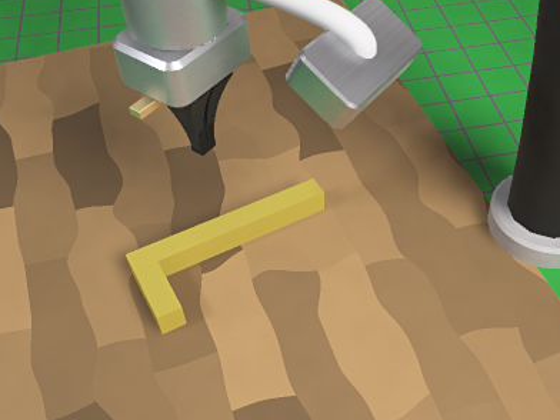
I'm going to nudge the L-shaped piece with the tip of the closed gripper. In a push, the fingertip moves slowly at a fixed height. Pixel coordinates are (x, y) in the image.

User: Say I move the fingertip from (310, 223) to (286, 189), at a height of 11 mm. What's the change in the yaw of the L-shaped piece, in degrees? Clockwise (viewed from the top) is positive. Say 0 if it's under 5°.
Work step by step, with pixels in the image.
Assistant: In the image, it goes mostly up.
The center of mass is at (214, 245).
The push's line passes right of the center of mass.
Pushing up, right of the center of mass, turns it counterclockwise.
Answer: -16
